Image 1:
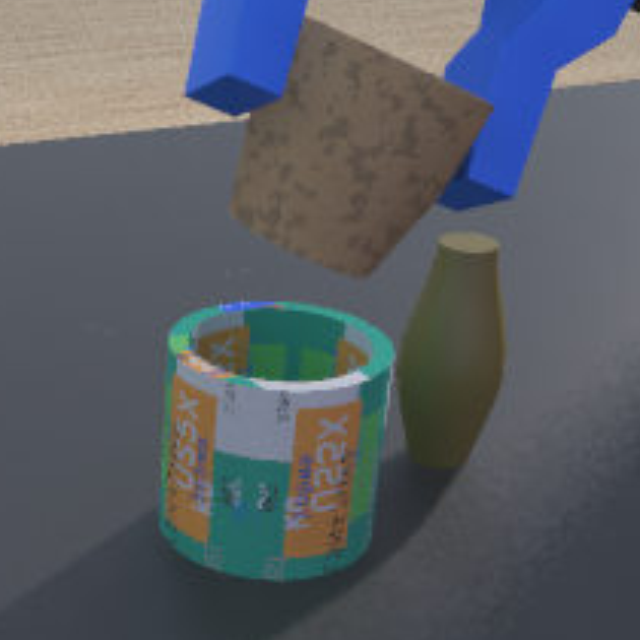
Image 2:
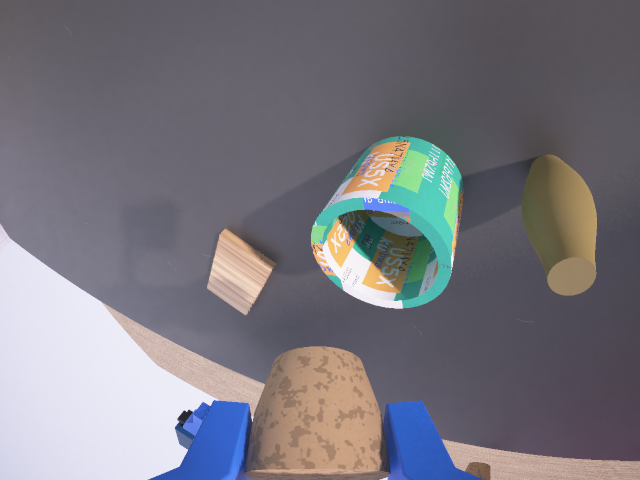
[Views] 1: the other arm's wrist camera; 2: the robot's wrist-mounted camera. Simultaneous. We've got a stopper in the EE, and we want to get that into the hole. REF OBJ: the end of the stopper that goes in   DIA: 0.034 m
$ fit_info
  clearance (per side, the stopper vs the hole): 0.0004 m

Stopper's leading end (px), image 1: (298, 242)
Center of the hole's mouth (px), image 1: (280, 343)
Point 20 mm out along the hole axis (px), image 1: (289, 242)
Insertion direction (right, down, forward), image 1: [0.00, 0.88, 0.48]
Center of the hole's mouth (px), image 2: (378, 260)
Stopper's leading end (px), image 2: (317, 367)
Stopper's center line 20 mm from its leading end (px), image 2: (317, 433)
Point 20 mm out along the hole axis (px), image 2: (354, 314)
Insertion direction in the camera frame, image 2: [0.41, -0.63, 0.66]
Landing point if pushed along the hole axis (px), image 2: (351, 298)
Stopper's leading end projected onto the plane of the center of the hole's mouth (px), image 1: (284, 393)
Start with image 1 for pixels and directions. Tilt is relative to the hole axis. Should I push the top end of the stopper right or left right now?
Left
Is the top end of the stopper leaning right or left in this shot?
Right.
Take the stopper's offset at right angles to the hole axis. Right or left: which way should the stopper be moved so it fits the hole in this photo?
left
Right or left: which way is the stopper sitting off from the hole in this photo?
right
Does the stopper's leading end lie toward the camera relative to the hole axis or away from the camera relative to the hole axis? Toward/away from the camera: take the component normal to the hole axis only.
Toward
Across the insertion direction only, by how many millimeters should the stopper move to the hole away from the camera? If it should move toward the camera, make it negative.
+22.3 mm
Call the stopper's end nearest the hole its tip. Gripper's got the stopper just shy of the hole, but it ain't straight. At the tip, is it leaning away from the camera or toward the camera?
Toward
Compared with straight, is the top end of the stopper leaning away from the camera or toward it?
Away
